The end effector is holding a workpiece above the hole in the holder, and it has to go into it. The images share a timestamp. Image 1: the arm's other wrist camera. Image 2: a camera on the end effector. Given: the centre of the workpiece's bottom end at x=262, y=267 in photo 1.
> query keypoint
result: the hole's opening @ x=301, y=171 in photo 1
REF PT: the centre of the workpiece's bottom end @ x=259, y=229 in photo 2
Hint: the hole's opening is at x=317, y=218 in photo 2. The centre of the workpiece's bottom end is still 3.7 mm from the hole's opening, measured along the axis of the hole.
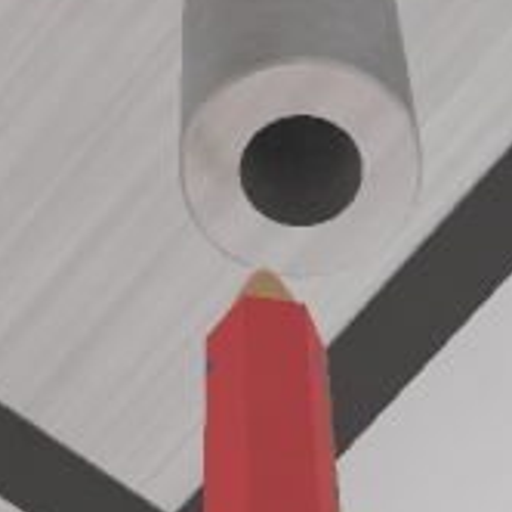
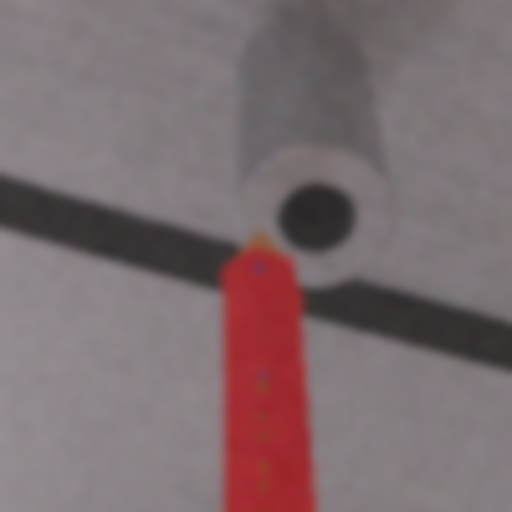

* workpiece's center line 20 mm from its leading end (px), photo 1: x=268, y=414
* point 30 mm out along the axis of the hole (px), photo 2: x=332, y=364
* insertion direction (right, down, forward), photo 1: [0.01, -0.38, 0.93]

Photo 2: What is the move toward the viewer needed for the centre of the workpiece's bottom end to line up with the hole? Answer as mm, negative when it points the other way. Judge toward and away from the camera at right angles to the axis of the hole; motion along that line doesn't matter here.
-1.2

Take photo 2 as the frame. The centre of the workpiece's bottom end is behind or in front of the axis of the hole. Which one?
in front
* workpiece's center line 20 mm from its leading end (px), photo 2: x=263, y=324
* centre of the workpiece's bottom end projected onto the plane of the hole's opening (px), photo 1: x=261, y=243

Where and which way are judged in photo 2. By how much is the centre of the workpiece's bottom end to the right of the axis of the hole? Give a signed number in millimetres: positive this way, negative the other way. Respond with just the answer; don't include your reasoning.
-6.4
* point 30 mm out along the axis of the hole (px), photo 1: x=317, y=386
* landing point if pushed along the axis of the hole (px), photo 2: x=259, y=213
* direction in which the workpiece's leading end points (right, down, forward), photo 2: [0.01, -0.38, 0.93]
